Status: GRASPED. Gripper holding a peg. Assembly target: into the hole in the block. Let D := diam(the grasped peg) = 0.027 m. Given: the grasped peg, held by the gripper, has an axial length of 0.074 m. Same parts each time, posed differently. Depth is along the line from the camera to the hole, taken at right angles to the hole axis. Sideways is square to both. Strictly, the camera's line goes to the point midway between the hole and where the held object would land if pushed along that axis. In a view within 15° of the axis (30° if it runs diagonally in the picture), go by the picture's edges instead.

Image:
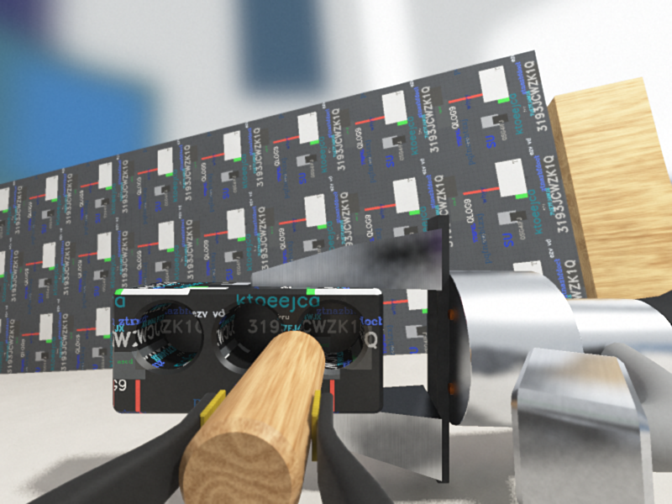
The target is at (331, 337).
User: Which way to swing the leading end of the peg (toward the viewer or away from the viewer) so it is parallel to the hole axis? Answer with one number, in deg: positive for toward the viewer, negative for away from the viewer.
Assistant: -1

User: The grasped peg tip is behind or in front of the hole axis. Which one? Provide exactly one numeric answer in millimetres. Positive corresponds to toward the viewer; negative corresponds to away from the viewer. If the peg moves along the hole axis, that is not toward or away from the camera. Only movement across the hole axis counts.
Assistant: -13

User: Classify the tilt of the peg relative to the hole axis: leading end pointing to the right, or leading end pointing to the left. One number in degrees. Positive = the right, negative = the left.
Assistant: +2

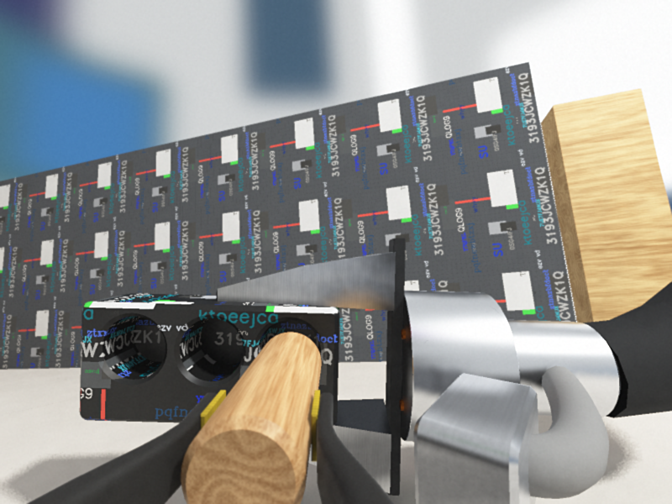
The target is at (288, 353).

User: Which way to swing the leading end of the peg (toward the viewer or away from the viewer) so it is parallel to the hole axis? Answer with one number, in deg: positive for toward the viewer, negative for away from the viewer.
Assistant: 0

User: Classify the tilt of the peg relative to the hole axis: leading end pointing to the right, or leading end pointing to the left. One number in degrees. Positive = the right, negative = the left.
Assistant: 0

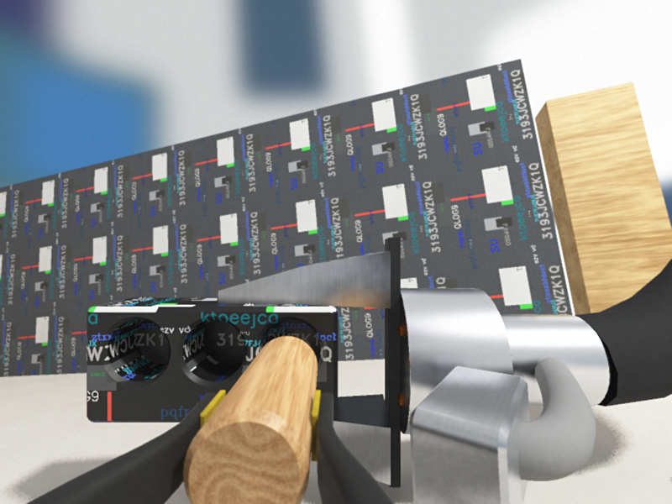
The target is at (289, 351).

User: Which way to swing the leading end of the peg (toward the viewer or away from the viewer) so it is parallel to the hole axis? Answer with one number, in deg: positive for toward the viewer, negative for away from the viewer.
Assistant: +3

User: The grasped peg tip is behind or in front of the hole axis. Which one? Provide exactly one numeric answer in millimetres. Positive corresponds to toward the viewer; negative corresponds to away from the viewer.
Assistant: -1

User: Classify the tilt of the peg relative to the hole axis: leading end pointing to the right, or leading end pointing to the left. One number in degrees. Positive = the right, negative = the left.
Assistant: -1

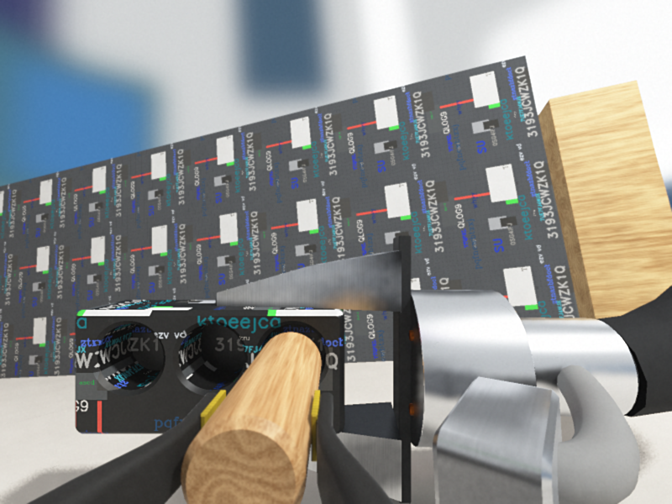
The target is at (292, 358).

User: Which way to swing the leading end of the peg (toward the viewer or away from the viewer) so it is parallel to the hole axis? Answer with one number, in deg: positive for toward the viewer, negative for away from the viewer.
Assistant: 0

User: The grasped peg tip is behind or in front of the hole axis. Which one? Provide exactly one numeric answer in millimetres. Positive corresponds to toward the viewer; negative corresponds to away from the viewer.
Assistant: 0

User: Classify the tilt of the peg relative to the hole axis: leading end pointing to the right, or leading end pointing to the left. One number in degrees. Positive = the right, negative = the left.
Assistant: 0

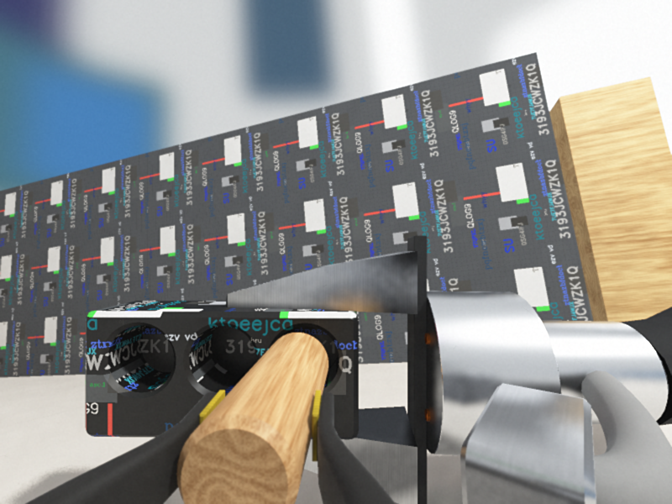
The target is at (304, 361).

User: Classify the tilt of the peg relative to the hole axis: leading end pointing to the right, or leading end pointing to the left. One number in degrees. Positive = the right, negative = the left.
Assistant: +3

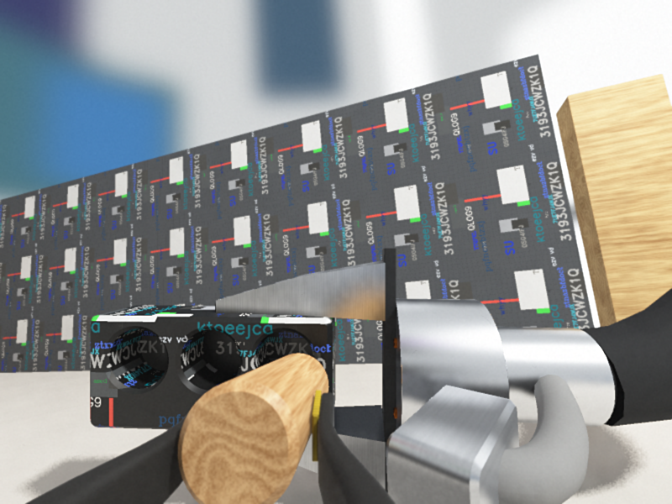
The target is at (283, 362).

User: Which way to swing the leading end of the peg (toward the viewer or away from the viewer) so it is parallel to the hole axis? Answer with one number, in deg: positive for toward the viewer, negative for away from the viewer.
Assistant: +11

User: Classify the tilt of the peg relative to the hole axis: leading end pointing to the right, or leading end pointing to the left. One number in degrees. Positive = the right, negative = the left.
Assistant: +7
